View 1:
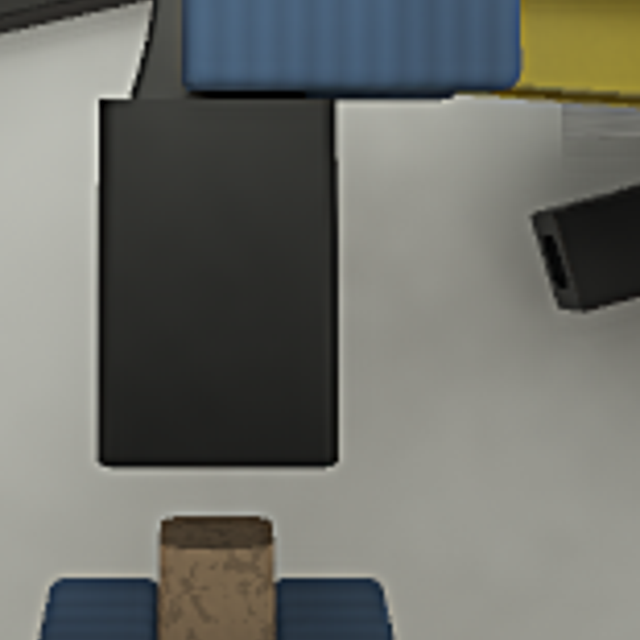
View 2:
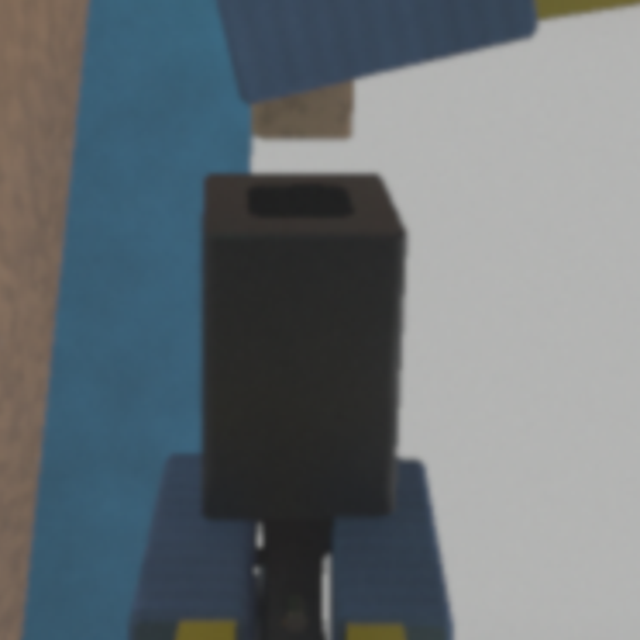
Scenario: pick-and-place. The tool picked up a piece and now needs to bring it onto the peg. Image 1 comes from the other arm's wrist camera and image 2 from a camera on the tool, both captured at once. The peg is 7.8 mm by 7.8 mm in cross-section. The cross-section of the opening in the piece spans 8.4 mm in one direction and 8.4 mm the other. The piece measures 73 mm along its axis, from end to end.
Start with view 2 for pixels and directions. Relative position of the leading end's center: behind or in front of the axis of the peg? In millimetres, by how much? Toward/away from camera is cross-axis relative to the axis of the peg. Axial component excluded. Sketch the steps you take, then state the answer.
View 2: leading end at x=299, y=200, peg at x=300, y=126
View 1: leading end at x=217, y=442, peg at x=216, y=531
Let g be the gap along the axis, d the offset away from view 2's camera, and s the offset to the right in view 2
s ≈ 0.1 mm
In view 2 it looks 5.9 mm out along the axis: 0.96 g - 0.26 d = 5.9
In view 1 it looks 0.1 mm across the axis (right is positive): -1.0 d + 0.08 s = 0.1
Solving: g = 6.1 mm, d = -0.1 mm
Answer: 0.1 mm in front
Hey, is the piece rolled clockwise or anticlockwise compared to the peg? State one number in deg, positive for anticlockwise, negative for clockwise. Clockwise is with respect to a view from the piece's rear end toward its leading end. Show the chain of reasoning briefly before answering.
Across its leading end, its midline runs from x=202, y=200 to x=394, y=200
Matched to the peg, that would run from x=202, y=200 to x=394, y=200
So it's rolled about 0°
Answer: 0
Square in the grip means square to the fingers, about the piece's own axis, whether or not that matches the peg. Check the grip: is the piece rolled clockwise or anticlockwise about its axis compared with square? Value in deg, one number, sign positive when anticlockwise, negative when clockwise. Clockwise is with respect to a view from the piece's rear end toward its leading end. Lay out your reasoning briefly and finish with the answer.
Across its leading end, its midline runs from x=202, y=200 to x=394, y=200
Square in the fingers, that would run from x=202, y=198 to x=395, y=202
So it's rolled about 4° clockwise
Answer: -4
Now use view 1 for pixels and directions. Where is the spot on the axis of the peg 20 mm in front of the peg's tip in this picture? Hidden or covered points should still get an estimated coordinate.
x=216, y=242
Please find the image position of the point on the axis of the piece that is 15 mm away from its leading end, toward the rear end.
x=217, y=226
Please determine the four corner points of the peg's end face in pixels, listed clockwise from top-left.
x=162, y=516, x=270, y=516, x=275, y=548, x=157, y=548
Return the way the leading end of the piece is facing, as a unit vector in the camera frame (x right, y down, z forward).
[0.00, 1.00, -0.04]
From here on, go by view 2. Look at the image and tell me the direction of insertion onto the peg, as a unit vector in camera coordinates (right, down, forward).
[0.03, -0.97, -0.23]
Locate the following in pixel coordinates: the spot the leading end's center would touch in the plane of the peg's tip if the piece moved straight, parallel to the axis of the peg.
x=301, y=127
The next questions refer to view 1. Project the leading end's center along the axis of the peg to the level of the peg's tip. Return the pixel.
x=217, y=531
